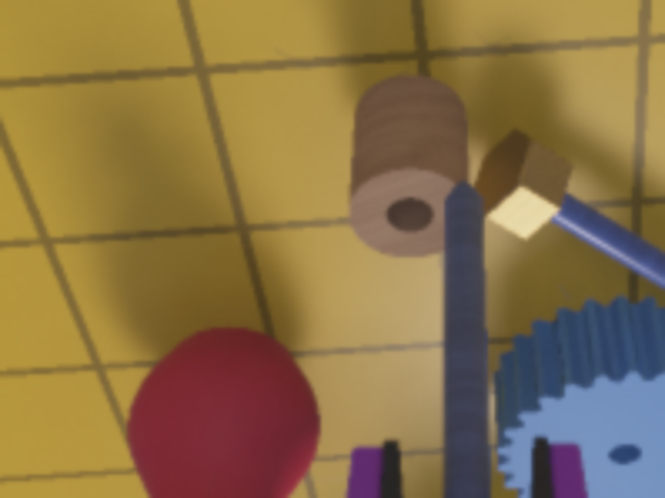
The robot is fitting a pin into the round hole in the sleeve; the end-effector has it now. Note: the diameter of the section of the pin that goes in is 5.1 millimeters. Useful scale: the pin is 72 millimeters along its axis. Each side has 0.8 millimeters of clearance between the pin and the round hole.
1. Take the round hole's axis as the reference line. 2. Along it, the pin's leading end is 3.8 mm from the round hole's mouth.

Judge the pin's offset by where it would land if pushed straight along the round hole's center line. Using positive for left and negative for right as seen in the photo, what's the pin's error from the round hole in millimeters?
-7.3 mm
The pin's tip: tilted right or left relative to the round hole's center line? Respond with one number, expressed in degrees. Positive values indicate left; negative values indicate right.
-1
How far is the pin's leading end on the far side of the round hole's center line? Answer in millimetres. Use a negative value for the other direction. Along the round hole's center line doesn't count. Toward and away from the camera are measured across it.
-8.6
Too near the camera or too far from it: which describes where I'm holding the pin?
Too near the camera.
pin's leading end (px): (463, 186)
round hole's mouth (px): (410, 215)
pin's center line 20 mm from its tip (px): (464, 300)
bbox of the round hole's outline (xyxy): [386, 197, 433, 232]
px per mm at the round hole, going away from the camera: 5.2
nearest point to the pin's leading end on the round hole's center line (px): (409, 234)
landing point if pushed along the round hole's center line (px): (462, 167)
